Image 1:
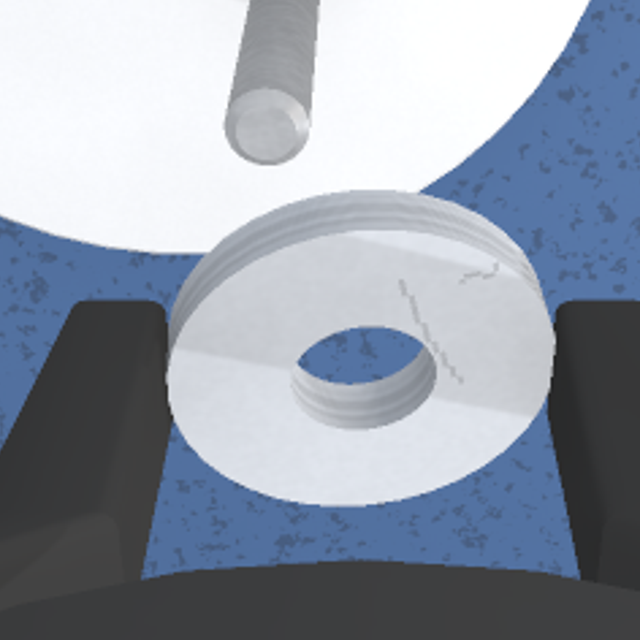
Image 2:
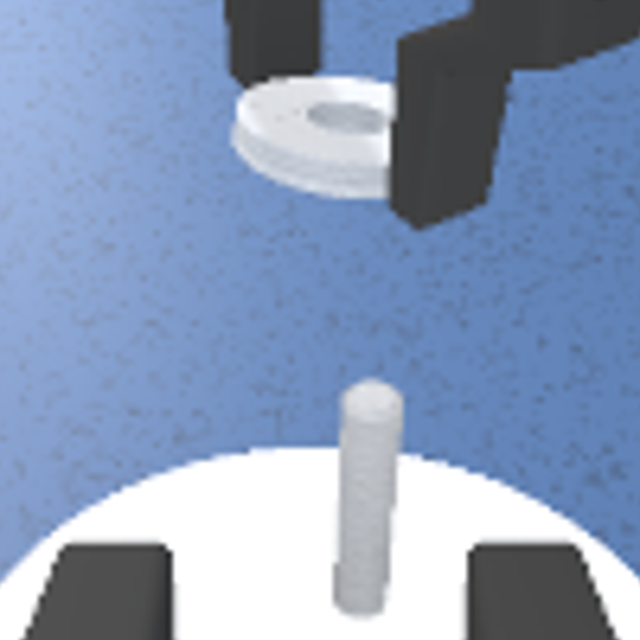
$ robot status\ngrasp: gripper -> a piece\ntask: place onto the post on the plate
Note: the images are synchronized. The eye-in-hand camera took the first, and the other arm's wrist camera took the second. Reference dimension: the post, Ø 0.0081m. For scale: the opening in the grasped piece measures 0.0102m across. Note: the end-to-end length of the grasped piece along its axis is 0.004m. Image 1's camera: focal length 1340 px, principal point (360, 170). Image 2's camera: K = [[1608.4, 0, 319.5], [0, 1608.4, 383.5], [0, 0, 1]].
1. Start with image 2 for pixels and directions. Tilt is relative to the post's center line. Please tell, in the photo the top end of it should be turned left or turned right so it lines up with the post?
left
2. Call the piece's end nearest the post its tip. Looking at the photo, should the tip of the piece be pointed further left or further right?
It should be pointed further right.
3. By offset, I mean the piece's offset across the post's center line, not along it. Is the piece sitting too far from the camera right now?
Yes
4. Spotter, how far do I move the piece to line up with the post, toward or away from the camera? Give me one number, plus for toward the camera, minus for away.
+6.9 mm
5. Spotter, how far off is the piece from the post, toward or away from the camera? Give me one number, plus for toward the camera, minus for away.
-6.9 mm
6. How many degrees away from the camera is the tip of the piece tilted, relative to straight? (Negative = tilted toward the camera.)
-11°
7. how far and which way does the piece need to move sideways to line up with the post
5.2 mm right
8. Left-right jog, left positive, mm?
-5.2 mm
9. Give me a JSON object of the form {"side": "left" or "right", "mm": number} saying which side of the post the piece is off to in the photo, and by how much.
{"side": "left", "mm": 5.2}
